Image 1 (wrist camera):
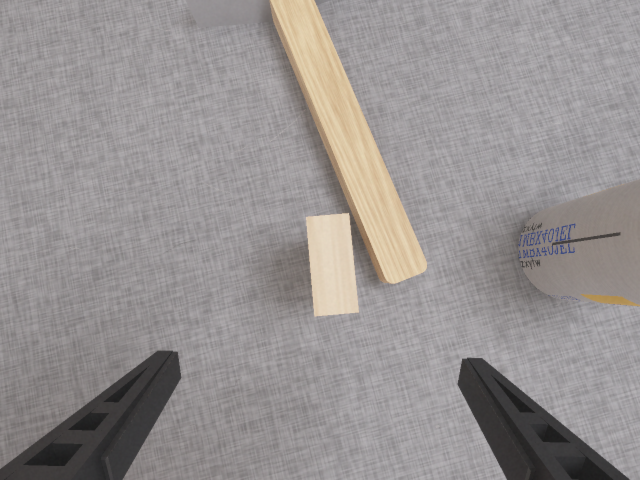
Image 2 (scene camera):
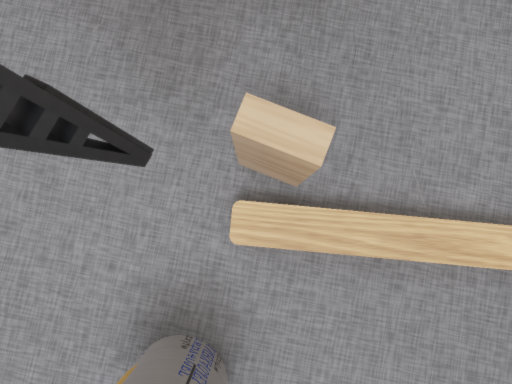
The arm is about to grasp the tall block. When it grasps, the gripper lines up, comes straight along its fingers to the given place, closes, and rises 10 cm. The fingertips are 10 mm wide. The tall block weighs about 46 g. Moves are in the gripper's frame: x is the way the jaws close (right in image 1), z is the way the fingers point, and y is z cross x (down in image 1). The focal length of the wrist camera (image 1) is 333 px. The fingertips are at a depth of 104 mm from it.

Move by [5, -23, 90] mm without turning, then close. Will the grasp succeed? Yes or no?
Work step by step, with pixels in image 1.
Open fingertips: [251, 219] and [410, 223]
Their height above the table: 58 mm
Way in: clear.
The fingers overlap it by 33 mm from their tips.
Width at the pads: 20 mm
Once gripped, the pads press on it head-on.
Weight: about 46 g
Center of mass: [329, 267]
The pads can hold that.
Answer: Yes

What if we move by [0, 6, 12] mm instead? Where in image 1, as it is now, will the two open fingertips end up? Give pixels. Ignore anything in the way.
[196, 356] and [443, 362]

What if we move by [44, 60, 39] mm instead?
[319, 416] and [502, 420]
